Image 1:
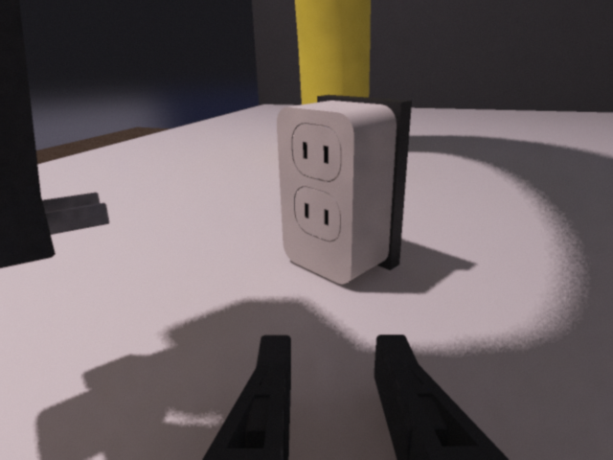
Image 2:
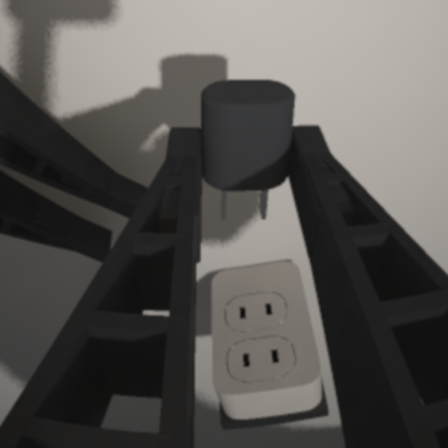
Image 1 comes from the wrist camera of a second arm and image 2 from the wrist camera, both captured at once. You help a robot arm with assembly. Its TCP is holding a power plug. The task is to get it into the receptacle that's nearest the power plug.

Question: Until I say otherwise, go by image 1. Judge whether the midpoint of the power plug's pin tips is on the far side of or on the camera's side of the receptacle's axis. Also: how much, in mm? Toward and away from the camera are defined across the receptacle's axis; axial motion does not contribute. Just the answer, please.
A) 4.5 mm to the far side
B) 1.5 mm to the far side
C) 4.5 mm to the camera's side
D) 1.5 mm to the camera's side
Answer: A
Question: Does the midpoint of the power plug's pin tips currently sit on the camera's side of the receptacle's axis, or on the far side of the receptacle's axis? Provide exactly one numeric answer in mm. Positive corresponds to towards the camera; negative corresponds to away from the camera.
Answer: -4.5
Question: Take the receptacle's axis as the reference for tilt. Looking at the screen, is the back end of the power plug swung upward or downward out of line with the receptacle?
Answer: upward
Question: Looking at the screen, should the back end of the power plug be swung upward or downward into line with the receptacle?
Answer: downward
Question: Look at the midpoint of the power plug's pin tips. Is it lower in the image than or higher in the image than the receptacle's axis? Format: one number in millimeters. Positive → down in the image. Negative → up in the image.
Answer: 0.1
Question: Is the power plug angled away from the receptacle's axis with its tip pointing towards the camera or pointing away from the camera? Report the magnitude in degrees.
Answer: 8.6° towards
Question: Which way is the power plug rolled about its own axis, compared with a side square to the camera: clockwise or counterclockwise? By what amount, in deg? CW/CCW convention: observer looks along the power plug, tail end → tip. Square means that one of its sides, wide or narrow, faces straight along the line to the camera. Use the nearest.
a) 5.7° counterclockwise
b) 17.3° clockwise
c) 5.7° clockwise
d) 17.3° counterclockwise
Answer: b
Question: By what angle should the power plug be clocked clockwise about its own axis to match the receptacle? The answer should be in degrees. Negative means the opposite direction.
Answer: 0.0
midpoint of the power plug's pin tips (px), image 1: [103, 207]
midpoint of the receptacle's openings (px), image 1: [315, 152]
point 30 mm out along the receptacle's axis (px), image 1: [261, 166]
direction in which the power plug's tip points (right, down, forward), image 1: [0.82, -0.21, 0.53]
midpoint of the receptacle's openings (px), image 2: [260, 358]
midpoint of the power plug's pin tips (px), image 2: [243, 214]
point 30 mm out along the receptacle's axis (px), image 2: [252, 322]
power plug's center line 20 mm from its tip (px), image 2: [245, 166]
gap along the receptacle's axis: 89.0 mm
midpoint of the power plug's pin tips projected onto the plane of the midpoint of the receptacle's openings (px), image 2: [269, 354]
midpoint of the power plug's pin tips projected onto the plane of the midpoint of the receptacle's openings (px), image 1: [308, 154]
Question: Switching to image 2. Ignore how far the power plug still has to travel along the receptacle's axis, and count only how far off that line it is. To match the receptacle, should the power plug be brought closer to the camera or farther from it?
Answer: Closer
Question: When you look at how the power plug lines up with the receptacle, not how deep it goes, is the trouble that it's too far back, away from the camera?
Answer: Yes
